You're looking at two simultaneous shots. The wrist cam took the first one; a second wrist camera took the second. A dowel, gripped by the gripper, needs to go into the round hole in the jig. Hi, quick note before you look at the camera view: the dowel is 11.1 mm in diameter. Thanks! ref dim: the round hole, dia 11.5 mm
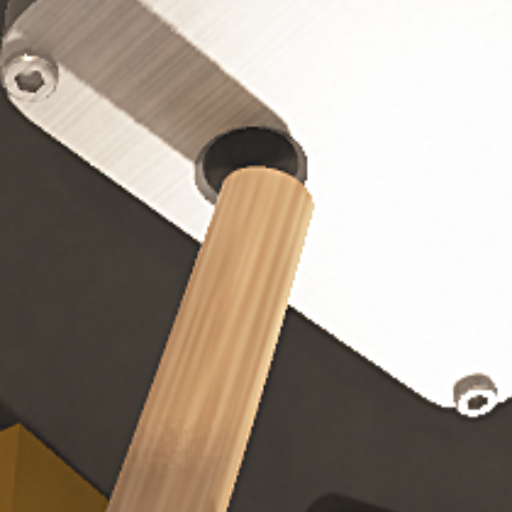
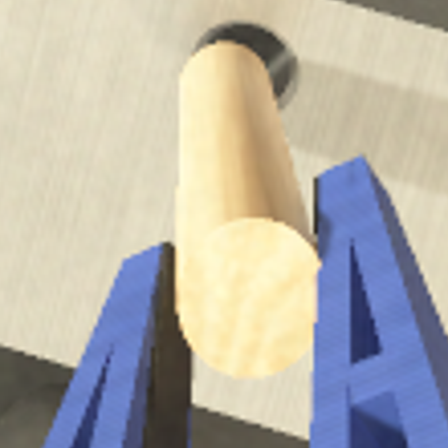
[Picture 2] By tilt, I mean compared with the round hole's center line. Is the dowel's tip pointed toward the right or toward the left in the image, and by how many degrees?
Toward the left, 5°
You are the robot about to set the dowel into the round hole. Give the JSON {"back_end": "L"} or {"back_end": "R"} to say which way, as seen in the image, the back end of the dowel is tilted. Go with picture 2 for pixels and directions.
{"back_end": "R"}
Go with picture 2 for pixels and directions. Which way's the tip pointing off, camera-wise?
Away from the camera.
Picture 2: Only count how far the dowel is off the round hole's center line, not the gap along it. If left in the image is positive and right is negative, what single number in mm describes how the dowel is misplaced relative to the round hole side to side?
+2 mm
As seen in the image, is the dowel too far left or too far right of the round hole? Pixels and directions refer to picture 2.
Too far left
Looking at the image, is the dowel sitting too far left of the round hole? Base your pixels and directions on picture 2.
Yes
